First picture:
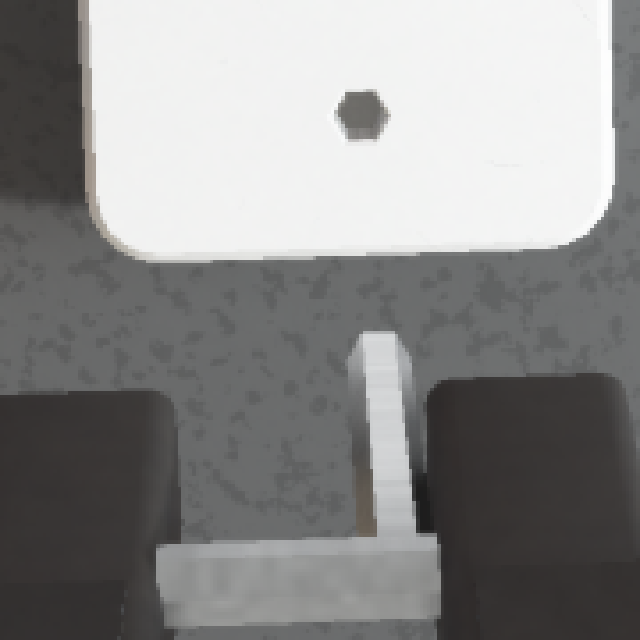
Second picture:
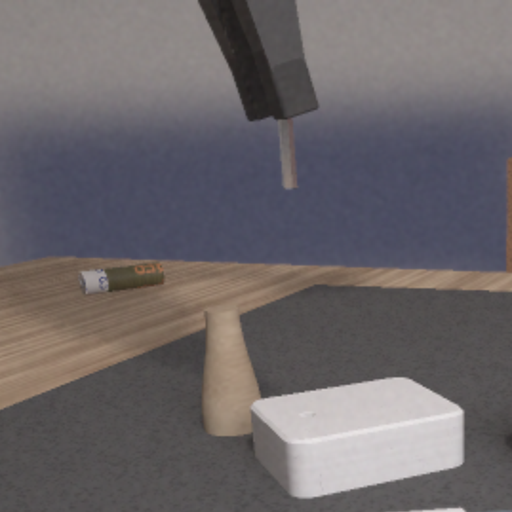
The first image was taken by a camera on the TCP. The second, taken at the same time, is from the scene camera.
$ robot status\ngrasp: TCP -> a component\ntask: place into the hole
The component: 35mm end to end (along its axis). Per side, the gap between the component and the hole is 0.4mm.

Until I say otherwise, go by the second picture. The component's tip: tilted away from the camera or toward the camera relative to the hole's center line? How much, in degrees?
0°
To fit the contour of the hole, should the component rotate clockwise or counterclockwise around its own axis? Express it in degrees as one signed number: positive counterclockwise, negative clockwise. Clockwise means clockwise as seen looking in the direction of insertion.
0
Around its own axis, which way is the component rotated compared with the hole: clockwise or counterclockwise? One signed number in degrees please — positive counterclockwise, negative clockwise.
0
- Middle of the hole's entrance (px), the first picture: (359, 116)
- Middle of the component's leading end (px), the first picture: (378, 357)
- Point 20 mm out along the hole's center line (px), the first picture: (363, 177)
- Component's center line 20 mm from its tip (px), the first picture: (390, 480)
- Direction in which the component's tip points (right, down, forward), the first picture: [-0.02, -0.09, 1.00]
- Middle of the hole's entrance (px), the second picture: (307, 414)
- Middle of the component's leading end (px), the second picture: (290, 188)
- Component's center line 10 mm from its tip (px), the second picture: (287, 148)
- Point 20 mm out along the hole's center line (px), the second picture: (302, 347)
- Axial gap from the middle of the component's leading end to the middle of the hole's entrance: 62.9 mm
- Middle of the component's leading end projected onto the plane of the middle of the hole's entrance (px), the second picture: (308, 414)
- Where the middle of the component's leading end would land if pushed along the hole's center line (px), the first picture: (362, 114)
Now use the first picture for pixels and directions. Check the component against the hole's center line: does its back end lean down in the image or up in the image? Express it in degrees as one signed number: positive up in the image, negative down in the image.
0
